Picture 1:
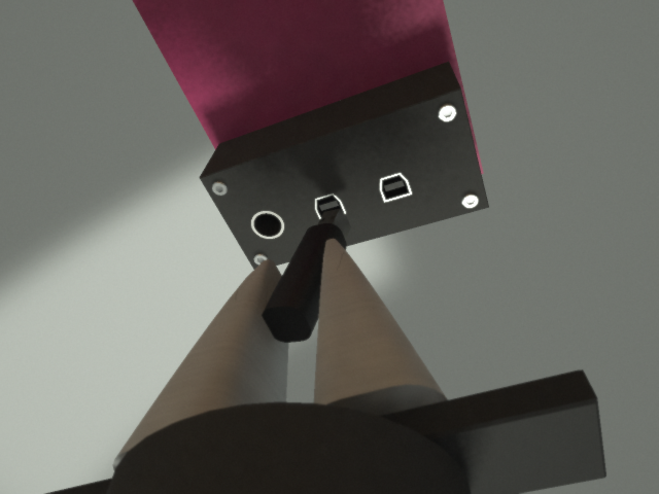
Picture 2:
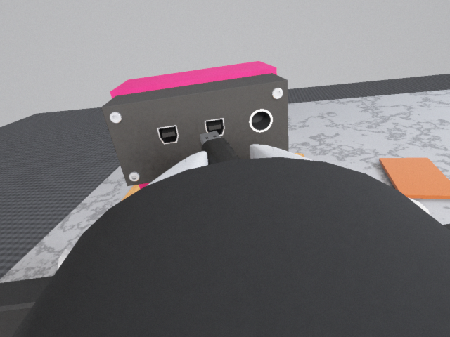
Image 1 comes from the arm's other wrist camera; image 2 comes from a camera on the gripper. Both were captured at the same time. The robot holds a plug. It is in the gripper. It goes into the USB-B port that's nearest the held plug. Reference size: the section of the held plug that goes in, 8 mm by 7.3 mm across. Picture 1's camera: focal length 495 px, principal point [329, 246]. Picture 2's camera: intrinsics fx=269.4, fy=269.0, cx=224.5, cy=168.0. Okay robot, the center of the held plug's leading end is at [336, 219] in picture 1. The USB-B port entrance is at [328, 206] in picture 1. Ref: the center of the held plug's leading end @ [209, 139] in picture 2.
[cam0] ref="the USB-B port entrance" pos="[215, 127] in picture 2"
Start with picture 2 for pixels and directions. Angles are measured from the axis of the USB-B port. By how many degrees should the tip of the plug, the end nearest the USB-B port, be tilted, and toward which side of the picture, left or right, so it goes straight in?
9° to the right

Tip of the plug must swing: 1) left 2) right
2

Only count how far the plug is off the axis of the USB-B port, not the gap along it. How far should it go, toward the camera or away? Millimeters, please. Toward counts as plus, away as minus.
+1.1 mm

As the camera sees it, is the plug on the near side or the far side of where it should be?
the far side

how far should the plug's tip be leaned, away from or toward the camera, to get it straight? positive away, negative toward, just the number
+6°

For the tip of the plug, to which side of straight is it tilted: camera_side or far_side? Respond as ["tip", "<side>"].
["tip", "camera_side"]

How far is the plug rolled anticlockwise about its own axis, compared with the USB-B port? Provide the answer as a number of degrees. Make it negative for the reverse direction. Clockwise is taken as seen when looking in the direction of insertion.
0
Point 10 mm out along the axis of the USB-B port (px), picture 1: [326, 222]
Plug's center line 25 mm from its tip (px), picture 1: [314, 264]
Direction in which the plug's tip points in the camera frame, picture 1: [0.25, -0.55, 0.80]
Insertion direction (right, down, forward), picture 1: [0.07, -0.59, 0.81]
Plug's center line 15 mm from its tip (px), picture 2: [217, 153]
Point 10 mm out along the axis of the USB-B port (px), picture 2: [216, 134]
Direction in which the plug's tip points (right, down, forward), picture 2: [-0.28, -0.48, 0.83]
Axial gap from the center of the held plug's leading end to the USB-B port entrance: 11.9 mm
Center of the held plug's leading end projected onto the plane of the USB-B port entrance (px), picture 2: [207, 131]
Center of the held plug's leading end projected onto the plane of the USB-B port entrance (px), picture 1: [337, 200]

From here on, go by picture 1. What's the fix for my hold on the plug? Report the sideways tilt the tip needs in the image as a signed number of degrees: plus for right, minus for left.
-11°
